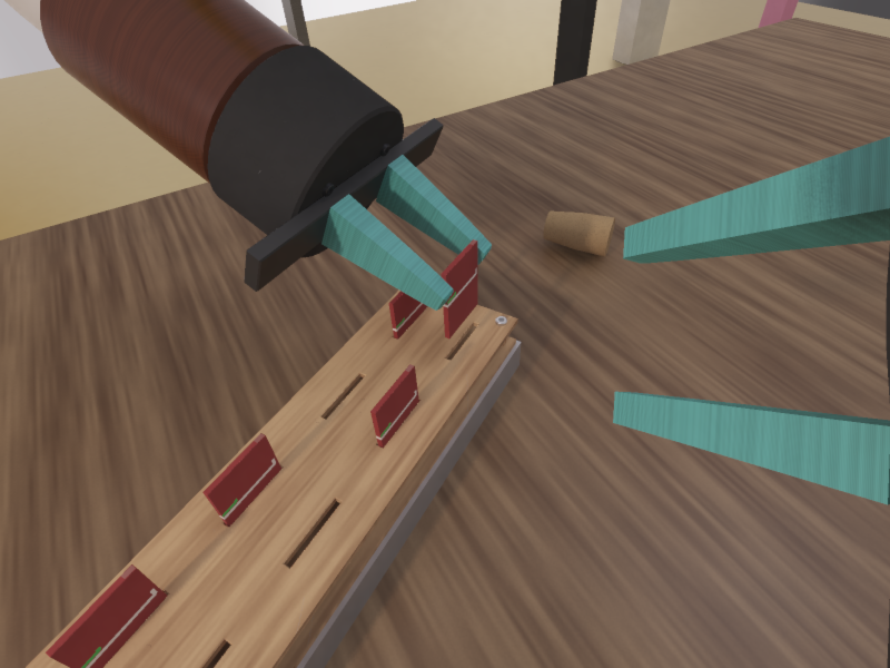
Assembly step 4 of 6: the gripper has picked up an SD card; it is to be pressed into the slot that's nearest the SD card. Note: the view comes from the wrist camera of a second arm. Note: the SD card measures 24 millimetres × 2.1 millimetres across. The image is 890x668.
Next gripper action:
It's lined up and straight, so push it straight in.
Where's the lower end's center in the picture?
(462, 320)
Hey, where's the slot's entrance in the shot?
(462, 340)
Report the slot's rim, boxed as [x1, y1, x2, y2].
[445, 321, 478, 360]
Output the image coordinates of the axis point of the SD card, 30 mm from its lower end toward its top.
(460, 260)
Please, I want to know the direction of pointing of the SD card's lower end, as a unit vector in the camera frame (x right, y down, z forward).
[0.05, 0.72, 0.69]
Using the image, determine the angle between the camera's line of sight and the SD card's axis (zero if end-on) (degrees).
47°
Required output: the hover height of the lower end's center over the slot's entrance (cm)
1.1 cm
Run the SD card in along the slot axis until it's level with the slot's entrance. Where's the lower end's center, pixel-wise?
(462, 339)
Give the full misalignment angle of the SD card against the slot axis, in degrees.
0°
